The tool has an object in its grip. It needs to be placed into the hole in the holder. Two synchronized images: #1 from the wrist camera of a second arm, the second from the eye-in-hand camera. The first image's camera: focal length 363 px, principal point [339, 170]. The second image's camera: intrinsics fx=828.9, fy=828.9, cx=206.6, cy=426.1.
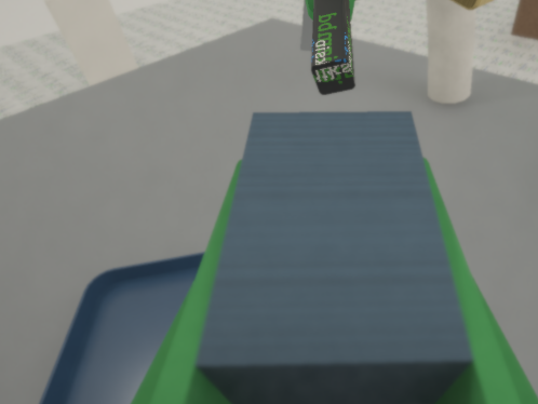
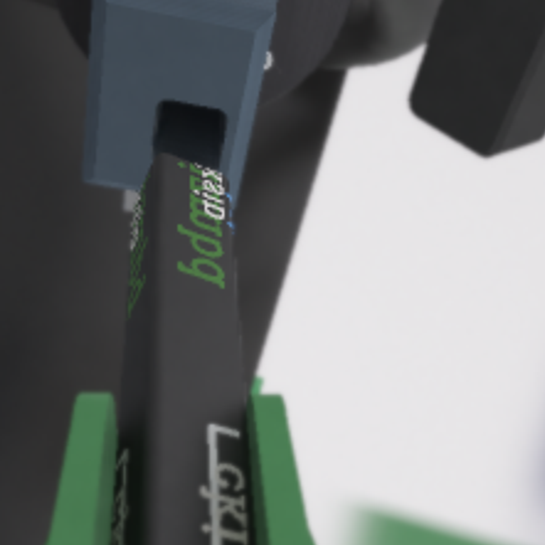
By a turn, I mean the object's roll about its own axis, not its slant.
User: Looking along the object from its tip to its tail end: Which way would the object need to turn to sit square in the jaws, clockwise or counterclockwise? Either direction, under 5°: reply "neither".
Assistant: clockwise
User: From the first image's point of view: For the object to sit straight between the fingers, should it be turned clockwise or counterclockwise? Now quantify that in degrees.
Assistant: clockwise, 22°
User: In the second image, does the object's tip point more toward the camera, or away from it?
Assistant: away
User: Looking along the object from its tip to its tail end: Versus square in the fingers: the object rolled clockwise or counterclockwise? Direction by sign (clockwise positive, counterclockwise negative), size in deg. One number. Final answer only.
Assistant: -22
